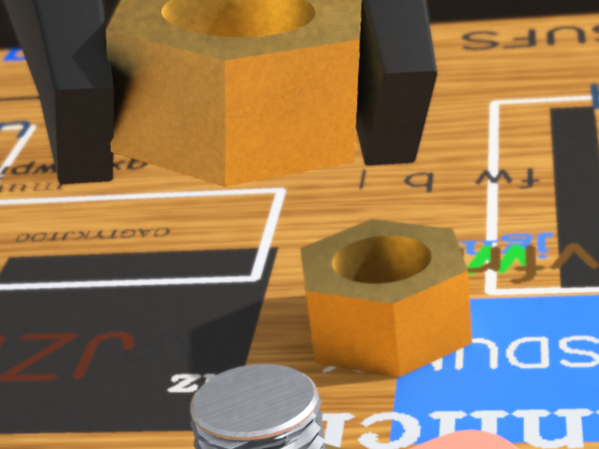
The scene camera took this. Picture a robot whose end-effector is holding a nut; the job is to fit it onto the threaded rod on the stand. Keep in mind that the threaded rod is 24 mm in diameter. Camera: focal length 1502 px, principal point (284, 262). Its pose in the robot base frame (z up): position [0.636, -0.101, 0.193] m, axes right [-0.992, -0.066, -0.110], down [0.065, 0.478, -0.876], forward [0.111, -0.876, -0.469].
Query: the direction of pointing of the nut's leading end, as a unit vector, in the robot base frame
[0.13, 0.01, -0.99]
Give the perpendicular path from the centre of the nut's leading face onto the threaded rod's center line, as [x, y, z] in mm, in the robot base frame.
[3.5, 1.9, 0.0]
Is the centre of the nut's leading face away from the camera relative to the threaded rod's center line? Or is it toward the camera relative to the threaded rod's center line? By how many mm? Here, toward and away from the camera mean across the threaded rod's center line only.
1.3 mm away
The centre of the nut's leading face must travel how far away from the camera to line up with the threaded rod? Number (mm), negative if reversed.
-1.3
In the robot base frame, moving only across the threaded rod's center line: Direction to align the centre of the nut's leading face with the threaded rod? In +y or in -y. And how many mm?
1.9 mm +y
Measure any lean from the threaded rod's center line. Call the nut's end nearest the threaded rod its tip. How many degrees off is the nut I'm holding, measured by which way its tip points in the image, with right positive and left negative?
-7°
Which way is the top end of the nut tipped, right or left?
It's tipped right.
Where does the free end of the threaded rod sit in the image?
(253, 396)
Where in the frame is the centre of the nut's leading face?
(238, 130)
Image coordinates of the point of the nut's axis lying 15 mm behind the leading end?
(238, 43)
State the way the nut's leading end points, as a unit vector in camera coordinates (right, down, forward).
[-0.02, 0.88, 0.47]
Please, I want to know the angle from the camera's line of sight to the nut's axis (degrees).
67
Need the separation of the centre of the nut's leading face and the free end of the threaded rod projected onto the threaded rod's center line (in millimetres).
50.9
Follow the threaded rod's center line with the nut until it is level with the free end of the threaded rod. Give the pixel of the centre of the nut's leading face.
(273, 389)
